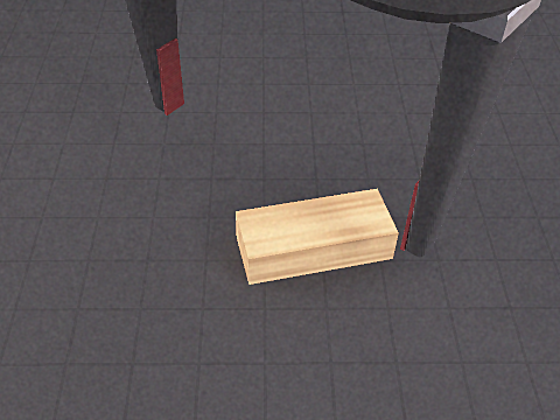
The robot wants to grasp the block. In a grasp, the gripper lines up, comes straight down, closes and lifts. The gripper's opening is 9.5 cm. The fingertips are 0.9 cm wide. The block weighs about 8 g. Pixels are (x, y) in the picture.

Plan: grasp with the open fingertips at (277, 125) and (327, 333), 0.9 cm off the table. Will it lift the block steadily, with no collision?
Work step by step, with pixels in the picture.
Way in: clear.
The fingers overlap it by 0.4 cm from their tips.
Width at the pads: 2.0 cm
Once gripped, the pads press on it head-on.
Weight: about 8 g
Center of mass: (314, 235), 0.4 cm horizontally from the middle of where it's gripped
The pads can hold that.
Answer: Yes
